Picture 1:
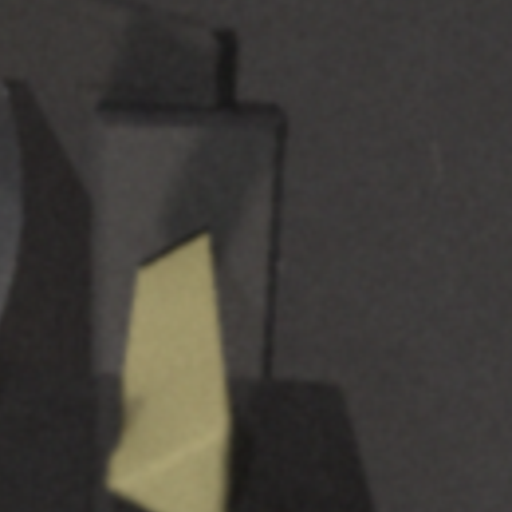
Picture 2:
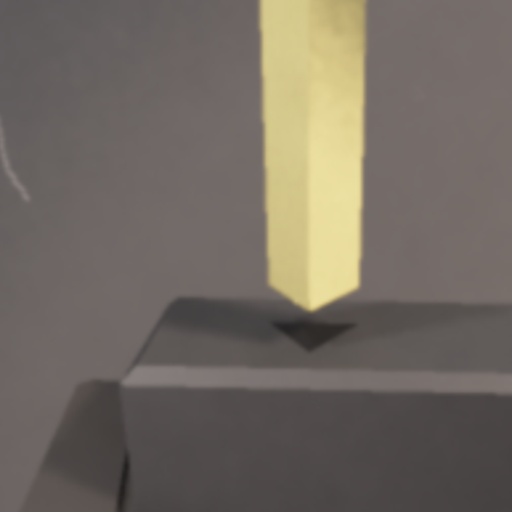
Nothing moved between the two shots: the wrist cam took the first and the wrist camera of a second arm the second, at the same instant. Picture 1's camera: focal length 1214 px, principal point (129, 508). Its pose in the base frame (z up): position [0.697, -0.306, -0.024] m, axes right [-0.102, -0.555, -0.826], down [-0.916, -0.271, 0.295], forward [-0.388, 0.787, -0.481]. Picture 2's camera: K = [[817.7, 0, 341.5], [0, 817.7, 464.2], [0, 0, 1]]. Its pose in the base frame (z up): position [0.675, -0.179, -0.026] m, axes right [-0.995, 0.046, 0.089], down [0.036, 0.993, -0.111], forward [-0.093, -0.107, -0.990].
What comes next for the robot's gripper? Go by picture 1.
It's lined up and straight, so slide it straight in.
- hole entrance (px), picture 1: (183, 265)
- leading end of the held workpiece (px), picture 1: (183, 272)
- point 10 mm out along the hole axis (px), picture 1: (183, 286)
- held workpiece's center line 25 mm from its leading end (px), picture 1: (184, 334)
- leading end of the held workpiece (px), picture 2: (312, 297)
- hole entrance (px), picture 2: (312, 332)
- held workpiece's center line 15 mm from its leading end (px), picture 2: (312, 118)
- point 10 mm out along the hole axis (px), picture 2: (311, 222)
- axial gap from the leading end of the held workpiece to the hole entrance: 3.3 mm
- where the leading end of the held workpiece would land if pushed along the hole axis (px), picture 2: (312, 332)
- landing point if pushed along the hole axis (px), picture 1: (183, 265)
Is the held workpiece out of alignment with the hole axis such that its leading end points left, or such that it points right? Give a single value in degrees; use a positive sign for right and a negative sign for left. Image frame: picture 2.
0.0
